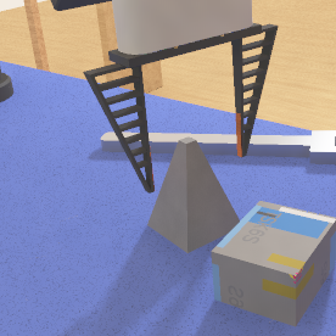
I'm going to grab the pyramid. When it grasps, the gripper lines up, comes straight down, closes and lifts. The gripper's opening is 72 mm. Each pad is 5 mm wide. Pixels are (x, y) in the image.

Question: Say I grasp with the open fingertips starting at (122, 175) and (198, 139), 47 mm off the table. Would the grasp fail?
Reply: Yes
